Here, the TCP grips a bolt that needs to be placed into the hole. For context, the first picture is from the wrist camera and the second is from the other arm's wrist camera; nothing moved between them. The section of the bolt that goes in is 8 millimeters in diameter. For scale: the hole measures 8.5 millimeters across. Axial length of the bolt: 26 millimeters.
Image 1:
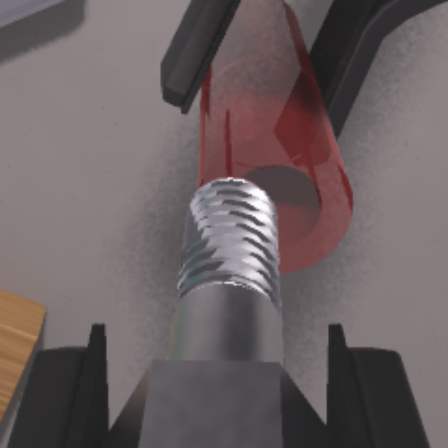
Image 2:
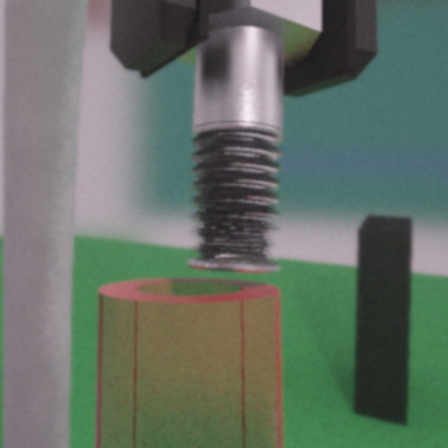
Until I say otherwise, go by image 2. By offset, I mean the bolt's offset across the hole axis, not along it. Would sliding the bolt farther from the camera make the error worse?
Yes

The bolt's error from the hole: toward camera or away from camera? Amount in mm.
Away from camera, 2 mm.

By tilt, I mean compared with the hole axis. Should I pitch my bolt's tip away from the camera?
Yes.

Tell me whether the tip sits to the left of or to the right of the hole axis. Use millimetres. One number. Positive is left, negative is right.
-4

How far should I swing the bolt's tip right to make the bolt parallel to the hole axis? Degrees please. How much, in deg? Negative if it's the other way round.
3

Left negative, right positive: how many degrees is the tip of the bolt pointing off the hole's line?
-3°
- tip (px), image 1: [232, 213]
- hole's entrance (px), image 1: [274, 206]
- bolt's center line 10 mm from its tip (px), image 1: [227, 309]
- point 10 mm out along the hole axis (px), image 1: [287, 297]
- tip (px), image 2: [232, 269]
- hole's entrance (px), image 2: [189, 287]
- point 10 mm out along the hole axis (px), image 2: [189, 163]
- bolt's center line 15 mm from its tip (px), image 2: [238, 95]
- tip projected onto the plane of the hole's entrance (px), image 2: [232, 285]
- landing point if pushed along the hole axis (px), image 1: [231, 203]
